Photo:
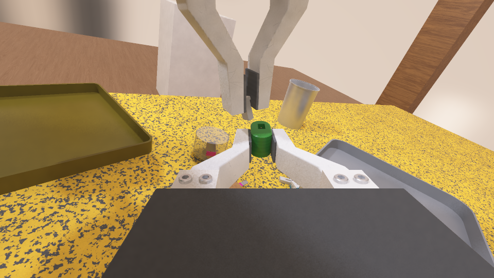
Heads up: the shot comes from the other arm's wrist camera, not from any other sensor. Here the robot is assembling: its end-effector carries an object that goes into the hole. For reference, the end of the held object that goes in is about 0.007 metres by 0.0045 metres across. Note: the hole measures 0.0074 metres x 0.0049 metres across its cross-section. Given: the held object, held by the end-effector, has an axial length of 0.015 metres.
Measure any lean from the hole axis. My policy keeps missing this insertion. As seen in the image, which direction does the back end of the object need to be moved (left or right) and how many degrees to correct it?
Right, 13.7 degrees

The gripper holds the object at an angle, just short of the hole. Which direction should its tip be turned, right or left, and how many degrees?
Left, 13.7 degrees

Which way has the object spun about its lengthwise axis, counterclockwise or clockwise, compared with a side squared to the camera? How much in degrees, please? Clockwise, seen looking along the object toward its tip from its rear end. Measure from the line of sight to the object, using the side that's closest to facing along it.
Hard to tell from this view: probably between 25.0° counterclockwise and 70.0° counterclockwise. A closer look or another angle would help.

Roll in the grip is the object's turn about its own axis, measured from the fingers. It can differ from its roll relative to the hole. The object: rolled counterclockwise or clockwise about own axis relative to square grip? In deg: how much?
Unclear from this view: somewhere between 17.0° clockwise and 28.0° counterclockwise. A closer look or another angle would help.

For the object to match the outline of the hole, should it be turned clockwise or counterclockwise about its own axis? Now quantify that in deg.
Unclear from this view: somewhere between 68.0° clockwise and 23.0° clockwise. A closer look or another angle would help.

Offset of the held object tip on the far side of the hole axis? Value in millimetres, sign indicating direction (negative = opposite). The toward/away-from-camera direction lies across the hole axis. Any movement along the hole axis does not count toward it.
1.1
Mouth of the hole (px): (261, 126)
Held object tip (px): (248, 118)
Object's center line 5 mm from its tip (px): (246, 112)
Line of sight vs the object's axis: 67.2°
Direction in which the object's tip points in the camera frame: [0.24, 0.85, 0.47]
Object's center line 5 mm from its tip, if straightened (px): (248, 112)
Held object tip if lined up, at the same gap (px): (261, 119)
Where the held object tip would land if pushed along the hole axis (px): (248, 125)
